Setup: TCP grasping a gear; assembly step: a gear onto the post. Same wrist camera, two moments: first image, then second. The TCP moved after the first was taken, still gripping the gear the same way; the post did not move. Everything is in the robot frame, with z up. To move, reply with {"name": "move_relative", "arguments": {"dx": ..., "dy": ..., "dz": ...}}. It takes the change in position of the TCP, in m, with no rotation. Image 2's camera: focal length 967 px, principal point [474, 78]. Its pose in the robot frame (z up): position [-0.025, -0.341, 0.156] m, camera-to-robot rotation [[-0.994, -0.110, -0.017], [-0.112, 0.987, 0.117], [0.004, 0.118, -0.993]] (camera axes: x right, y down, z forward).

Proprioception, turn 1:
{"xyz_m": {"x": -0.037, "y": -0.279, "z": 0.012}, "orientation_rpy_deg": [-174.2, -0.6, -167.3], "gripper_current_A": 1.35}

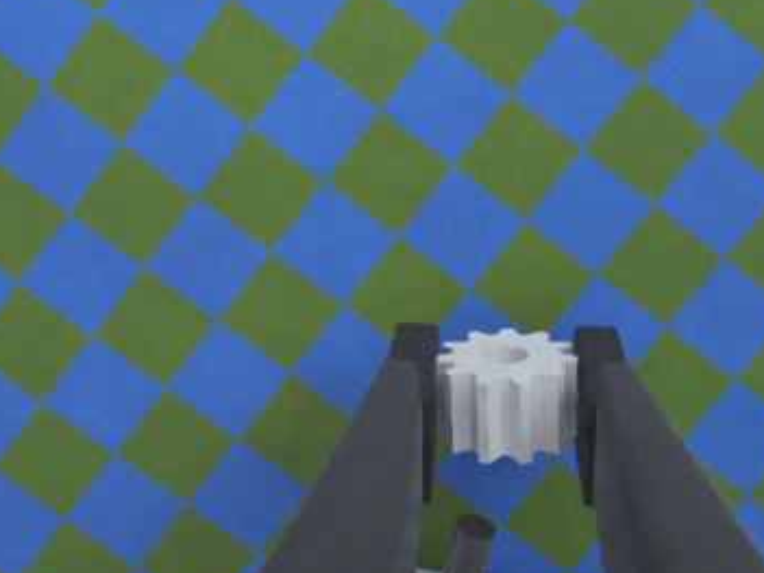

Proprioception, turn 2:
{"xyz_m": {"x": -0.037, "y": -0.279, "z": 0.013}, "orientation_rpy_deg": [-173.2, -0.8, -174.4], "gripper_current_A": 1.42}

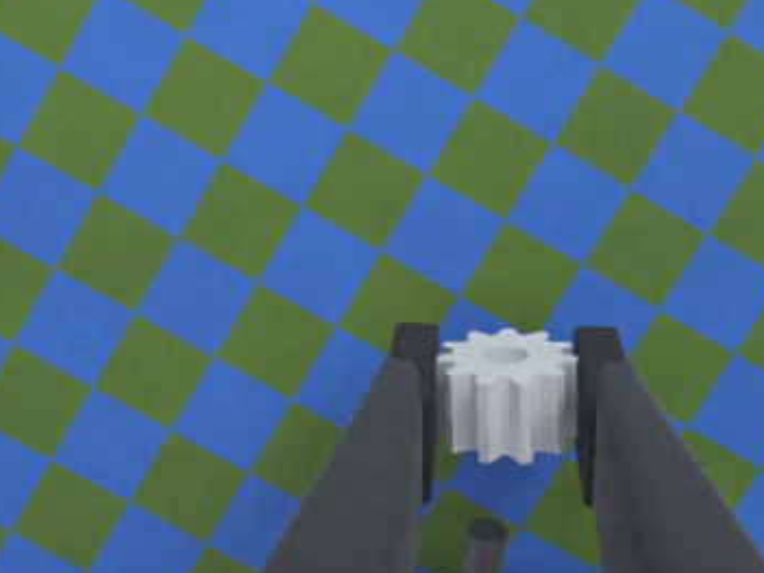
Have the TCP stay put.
{"name": "move_relative", "arguments": {"dx": 0.000, "dy": 0.000, "dz": 0.000}}
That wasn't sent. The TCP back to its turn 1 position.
{"name": "move_relative", "arguments": {"dx": 0.000, "dy": 0.000, "dz": -0.001}}
